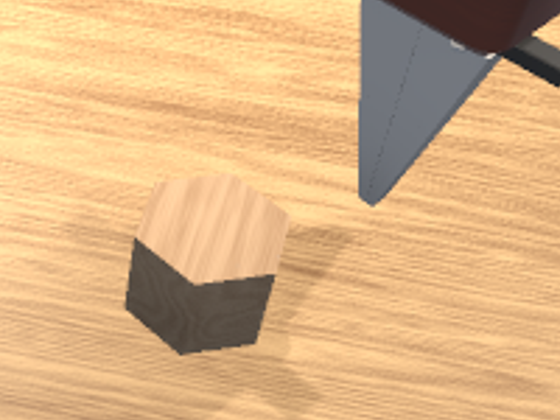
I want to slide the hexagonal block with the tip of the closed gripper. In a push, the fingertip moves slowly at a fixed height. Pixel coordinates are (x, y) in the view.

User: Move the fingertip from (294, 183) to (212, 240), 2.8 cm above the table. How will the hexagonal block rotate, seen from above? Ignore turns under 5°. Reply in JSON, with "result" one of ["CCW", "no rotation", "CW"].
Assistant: {"result": "no rotation"}
